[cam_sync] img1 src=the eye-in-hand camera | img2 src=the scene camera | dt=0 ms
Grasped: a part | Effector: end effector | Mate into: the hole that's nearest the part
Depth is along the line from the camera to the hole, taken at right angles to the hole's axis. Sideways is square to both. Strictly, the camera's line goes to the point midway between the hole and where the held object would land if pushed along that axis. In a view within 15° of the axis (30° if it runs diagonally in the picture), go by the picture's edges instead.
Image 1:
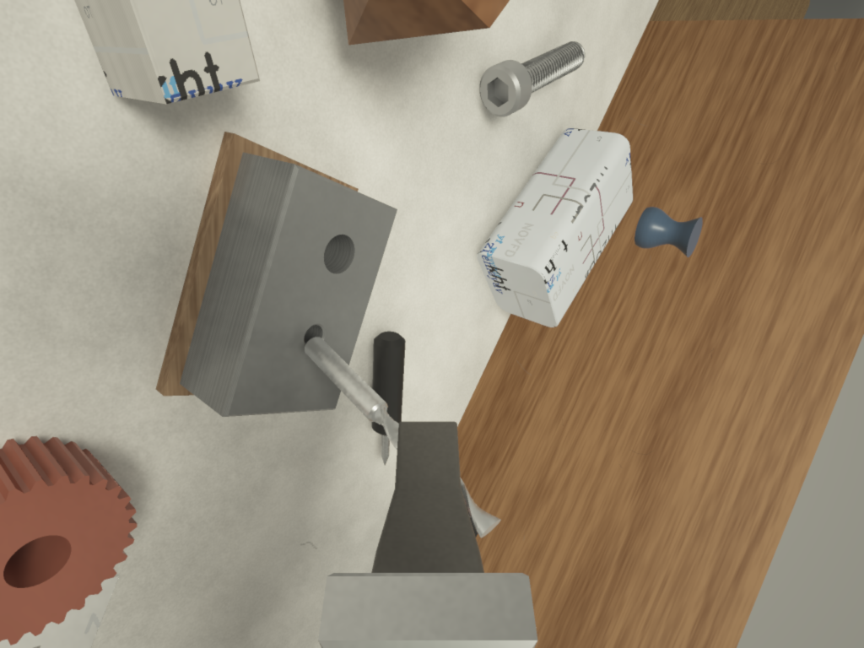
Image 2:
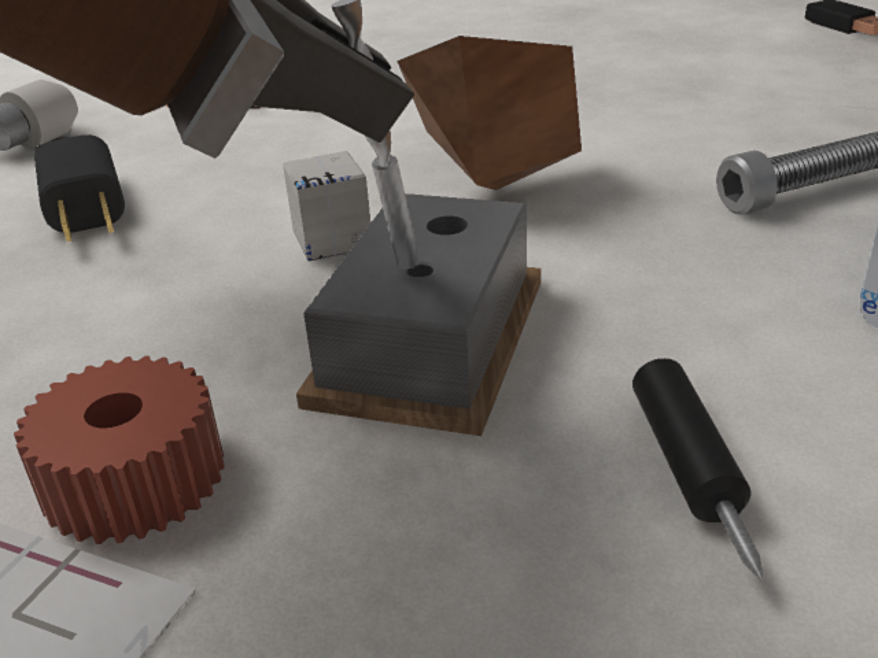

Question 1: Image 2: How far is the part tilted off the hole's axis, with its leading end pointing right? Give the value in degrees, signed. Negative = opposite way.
7

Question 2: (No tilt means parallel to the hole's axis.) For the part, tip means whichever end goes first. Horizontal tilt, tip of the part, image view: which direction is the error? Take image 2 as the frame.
Right

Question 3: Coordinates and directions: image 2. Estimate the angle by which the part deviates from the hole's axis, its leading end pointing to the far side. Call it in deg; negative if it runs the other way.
11

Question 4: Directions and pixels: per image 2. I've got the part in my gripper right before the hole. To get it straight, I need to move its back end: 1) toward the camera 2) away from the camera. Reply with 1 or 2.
2

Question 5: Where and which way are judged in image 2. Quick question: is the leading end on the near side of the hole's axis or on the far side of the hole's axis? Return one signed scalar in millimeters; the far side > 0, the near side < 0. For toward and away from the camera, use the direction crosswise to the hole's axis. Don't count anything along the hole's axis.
-0.7

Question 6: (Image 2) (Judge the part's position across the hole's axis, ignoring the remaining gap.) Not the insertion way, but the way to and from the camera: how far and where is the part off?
0.7 mm too close to the camera

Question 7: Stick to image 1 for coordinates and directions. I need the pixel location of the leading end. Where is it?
[312, 344]

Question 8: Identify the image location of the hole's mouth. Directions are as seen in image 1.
[314, 336]

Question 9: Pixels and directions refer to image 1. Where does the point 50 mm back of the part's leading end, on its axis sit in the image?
[437, 473]

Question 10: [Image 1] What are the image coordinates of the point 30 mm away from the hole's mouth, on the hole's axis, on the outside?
[395, 378]

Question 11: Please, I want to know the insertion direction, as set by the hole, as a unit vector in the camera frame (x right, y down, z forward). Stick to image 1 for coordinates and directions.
[-0.76, -0.32, 0.56]

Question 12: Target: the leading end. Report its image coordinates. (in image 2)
[408, 262]

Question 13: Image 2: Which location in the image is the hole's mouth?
[420, 269]

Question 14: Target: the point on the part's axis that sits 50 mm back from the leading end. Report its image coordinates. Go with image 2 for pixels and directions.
[363, 75]

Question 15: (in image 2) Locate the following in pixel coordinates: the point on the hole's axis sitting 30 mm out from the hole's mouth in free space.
[412, 151]

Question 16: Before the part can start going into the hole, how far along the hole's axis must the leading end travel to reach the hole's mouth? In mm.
2.4 mm

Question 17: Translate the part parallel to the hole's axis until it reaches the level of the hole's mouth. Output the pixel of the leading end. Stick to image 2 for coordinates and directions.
[409, 271]

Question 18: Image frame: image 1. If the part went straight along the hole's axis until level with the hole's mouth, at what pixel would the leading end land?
[306, 341]

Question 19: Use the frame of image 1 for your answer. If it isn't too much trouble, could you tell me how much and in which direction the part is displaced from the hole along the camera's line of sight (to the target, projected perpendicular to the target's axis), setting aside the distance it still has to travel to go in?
1.7 mm toward the camera

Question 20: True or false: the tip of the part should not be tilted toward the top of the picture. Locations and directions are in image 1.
True

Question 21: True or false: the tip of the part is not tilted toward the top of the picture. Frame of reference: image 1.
False
